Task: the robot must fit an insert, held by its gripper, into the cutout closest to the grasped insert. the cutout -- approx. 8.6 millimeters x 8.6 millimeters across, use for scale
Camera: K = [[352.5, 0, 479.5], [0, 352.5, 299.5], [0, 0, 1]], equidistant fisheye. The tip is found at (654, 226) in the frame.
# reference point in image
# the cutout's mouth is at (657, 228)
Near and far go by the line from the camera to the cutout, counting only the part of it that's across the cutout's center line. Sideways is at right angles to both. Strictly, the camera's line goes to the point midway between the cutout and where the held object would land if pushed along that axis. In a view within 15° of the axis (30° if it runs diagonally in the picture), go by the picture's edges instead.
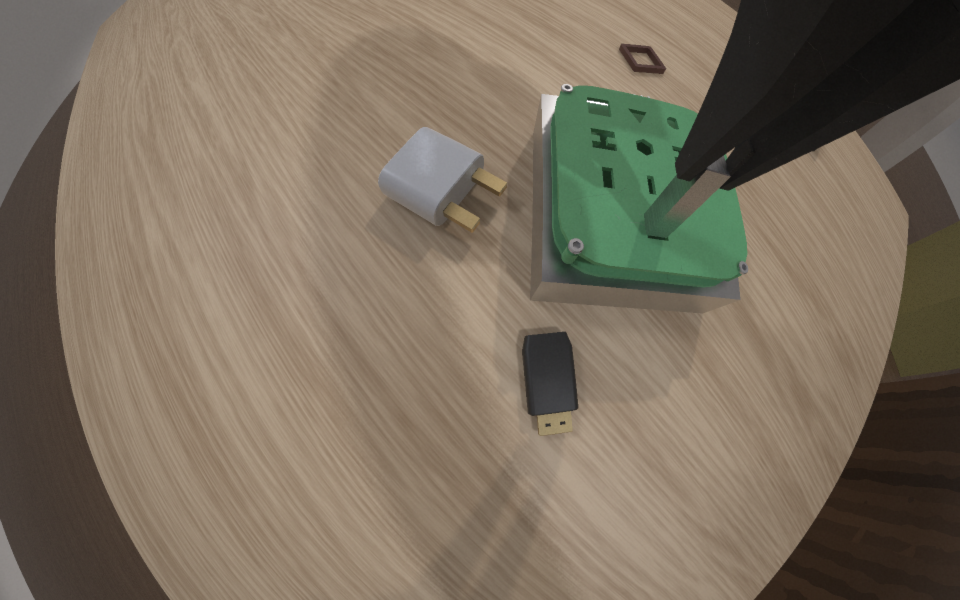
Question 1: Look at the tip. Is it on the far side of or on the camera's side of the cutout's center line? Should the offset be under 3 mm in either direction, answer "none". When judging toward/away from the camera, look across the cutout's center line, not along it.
none

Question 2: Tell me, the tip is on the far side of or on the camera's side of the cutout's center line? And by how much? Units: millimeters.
1.5 mm to the camera's side

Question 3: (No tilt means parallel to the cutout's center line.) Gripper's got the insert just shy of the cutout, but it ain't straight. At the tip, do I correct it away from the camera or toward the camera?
Away

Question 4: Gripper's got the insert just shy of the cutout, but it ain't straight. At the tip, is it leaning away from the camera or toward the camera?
Toward

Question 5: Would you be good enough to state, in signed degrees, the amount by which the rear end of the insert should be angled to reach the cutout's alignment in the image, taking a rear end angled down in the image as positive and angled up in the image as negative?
+2°
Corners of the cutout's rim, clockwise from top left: (645, 216), (665, 219), (668, 240), (648, 237)
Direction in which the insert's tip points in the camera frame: [0.00, 0.26, 0.96]
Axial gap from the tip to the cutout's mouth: 1.6 mm
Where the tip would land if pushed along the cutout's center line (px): (652, 228)
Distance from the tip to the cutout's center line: 1.9 mm
